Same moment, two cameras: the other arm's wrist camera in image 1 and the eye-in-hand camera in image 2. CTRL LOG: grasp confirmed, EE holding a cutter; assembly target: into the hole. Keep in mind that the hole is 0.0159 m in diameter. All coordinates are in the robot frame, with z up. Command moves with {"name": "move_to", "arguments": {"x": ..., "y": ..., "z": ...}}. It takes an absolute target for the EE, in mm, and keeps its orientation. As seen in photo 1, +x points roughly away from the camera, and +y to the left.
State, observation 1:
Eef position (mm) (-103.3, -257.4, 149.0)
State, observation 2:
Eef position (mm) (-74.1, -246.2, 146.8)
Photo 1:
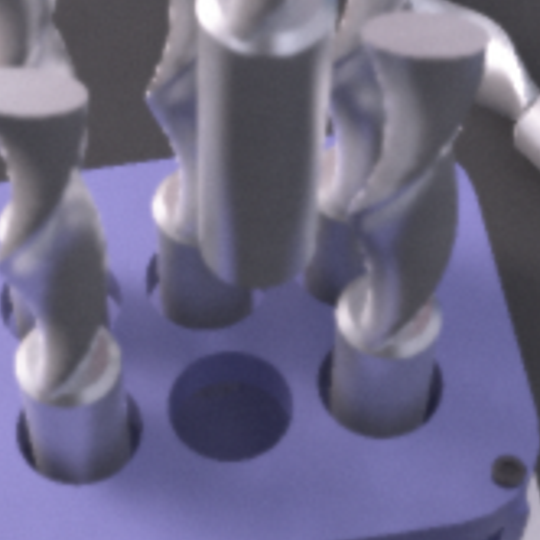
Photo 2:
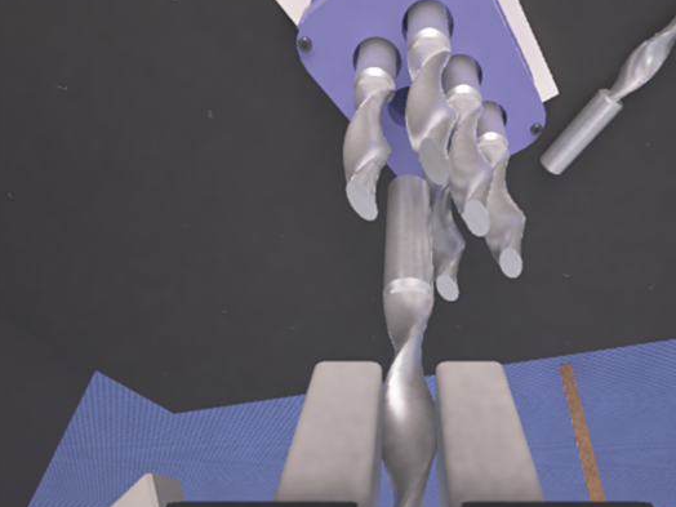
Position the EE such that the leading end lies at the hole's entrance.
{"name": "move_to", "arguments": {"x": -72.2, "y": -243.1, "z": 107.7}}
